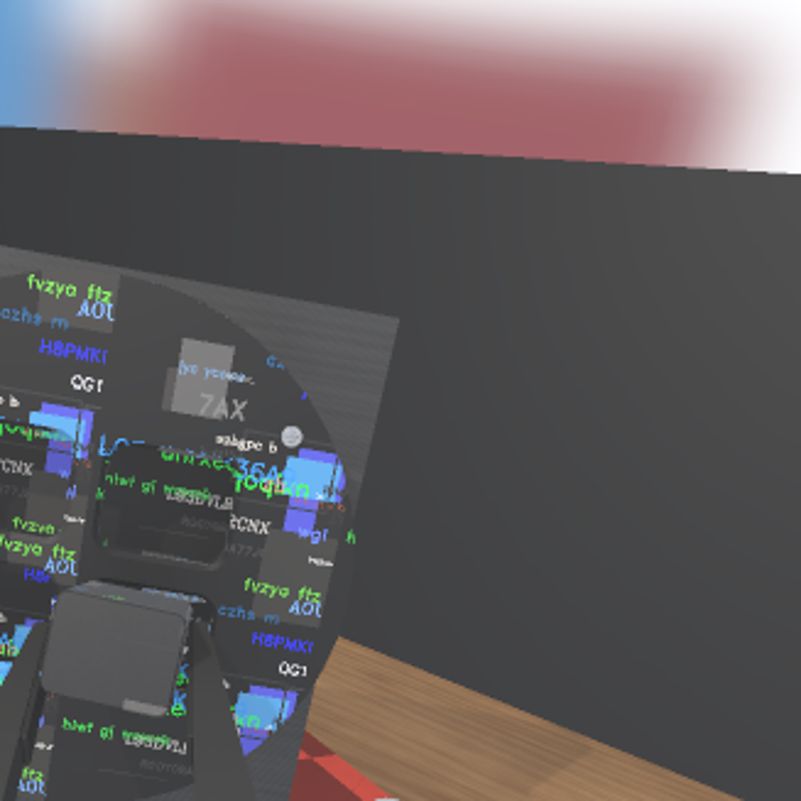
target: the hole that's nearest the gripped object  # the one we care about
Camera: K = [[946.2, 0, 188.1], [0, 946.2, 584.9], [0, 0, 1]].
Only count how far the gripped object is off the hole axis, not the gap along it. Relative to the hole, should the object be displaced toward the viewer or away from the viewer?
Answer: Away from the viewer
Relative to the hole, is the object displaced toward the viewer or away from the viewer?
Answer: Toward the viewer
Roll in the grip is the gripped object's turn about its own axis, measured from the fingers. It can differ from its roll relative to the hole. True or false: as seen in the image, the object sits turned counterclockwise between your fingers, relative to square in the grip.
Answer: False
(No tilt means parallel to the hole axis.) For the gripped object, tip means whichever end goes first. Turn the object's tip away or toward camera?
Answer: toward
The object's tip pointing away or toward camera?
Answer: away
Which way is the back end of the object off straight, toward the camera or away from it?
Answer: Toward the camera, by 14°.
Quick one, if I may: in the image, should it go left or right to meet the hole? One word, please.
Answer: right
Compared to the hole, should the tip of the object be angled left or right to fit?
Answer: Left.
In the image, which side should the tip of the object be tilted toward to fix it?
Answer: Left
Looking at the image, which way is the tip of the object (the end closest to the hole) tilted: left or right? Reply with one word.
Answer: right
